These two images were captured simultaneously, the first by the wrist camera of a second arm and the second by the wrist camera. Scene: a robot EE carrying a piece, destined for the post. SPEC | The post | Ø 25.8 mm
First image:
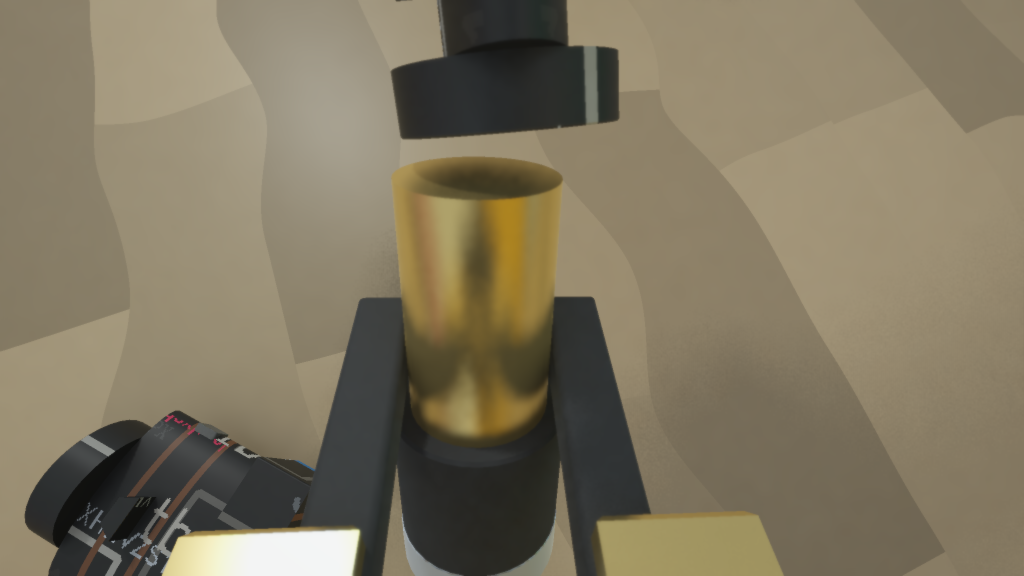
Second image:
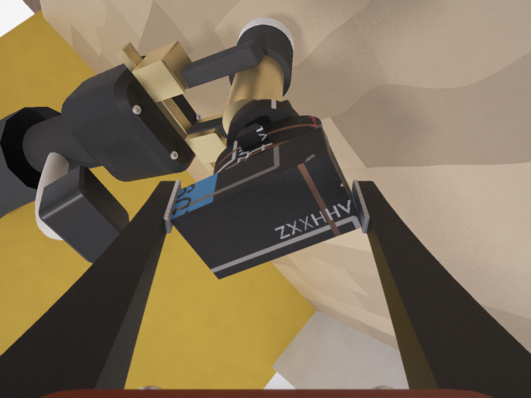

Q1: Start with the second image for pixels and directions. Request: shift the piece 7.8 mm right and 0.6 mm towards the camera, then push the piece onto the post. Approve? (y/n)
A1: No. That move goes the wrong way. Swing the piece's rear end 3.2° left and 9.5° away from the camera, pivoting on its leading end. Shift the piece 7.8 mm left and 0.6 mm towards the camera. Then guide it straight on.
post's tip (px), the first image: (478, 175)
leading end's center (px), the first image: (509, 129)
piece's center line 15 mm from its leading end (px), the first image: (501, 23)
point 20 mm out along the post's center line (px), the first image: (477, 26)
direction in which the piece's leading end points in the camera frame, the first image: [0.08, 0.94, 0.33]
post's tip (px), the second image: (250, 124)
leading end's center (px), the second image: (266, 135)
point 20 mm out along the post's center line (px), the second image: (245, 151)
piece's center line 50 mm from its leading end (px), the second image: (266, 201)
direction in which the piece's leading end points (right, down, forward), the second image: [0.00, -0.59, 0.81]
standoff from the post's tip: 5.8 mm
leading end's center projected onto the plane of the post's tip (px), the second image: (267, 128)
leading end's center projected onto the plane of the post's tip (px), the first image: (508, 166)
